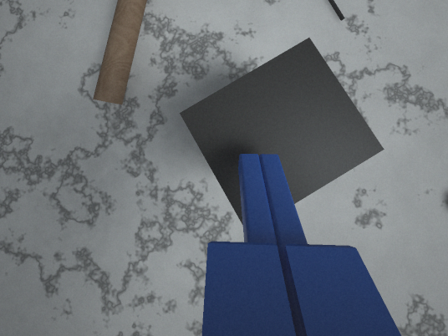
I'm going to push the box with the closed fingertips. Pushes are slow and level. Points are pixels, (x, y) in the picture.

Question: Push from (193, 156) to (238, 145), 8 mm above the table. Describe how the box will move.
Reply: It slides, and turns counterclockwise by about 15° (seen from above).
